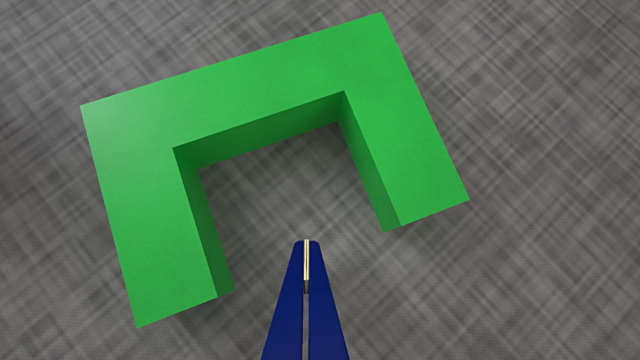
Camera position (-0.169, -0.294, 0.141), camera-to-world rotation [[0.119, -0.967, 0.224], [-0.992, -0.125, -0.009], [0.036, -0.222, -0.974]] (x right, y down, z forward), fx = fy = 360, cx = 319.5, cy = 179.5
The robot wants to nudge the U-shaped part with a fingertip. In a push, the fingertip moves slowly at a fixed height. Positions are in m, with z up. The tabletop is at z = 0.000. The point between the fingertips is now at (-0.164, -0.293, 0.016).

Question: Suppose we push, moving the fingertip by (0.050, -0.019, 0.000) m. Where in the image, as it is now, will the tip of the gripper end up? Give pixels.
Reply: (375, 116)

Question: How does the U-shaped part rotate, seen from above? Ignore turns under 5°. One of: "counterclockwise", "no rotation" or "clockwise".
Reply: counterclockwise

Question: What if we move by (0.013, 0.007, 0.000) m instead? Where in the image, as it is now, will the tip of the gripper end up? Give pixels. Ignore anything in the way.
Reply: (291, 207)

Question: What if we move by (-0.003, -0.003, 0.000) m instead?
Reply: (314, 255)
